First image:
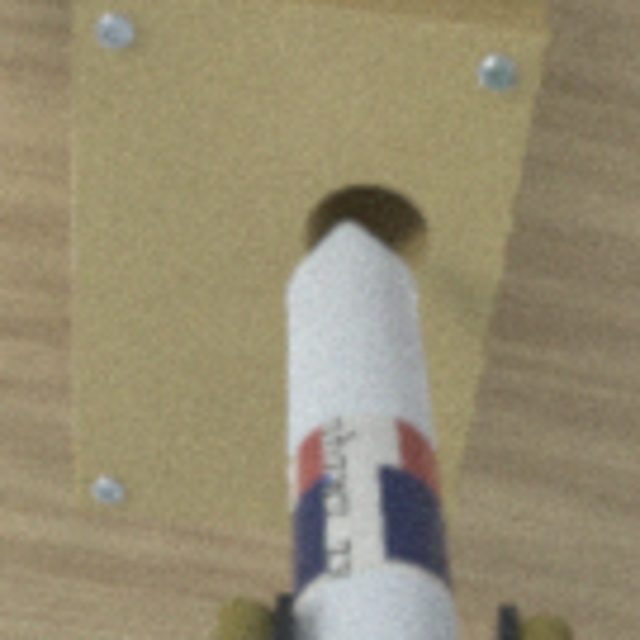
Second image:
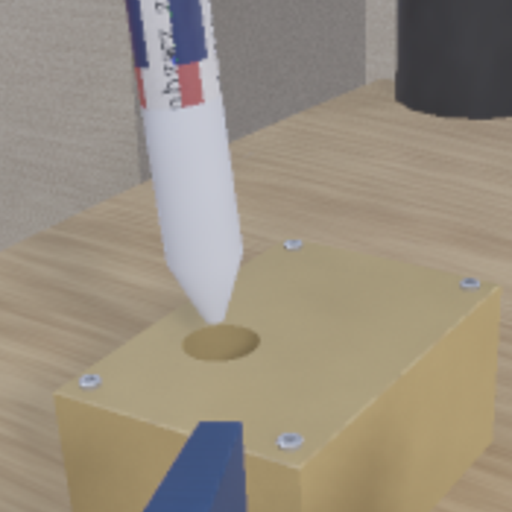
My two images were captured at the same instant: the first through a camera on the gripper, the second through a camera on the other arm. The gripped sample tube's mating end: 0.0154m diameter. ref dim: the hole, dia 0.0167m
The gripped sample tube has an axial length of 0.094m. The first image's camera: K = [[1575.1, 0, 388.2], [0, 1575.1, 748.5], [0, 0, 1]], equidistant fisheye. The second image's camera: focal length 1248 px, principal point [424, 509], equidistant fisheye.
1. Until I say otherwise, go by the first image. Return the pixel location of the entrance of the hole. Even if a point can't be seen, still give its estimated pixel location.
[367, 237]
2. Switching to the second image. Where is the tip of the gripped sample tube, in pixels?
[214, 319]
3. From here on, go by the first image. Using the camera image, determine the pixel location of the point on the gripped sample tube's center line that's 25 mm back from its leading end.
[355, 350]
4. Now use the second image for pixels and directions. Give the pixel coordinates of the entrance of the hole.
[220, 342]
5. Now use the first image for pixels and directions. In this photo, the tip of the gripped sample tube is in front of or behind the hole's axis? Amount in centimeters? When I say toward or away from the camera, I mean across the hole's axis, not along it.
0.5 cm in front
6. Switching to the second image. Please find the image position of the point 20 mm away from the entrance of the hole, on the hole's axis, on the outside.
[215, 256]
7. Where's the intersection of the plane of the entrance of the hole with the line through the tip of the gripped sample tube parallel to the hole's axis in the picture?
[217, 355]
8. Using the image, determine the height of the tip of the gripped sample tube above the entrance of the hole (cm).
0.8
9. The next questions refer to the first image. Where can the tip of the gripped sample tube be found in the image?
[347, 236]
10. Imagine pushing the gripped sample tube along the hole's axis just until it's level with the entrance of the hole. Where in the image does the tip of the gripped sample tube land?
[351, 203]
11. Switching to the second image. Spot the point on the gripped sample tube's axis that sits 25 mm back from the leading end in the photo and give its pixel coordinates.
[196, 204]
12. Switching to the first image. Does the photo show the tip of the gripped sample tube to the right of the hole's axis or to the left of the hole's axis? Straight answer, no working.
Left
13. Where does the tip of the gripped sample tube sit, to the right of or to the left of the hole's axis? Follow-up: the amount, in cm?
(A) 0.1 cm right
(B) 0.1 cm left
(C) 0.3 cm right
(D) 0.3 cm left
D
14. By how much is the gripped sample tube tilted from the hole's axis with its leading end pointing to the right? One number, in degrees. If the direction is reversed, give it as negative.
-6
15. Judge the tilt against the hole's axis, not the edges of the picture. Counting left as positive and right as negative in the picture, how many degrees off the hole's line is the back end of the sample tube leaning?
-6°
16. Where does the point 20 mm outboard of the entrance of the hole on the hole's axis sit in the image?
[358, 321]
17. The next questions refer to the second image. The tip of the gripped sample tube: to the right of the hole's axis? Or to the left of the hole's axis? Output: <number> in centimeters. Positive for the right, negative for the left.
-0.1
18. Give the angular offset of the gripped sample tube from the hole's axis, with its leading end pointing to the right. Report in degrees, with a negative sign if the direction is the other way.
5
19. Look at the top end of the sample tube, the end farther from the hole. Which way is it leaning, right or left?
Left
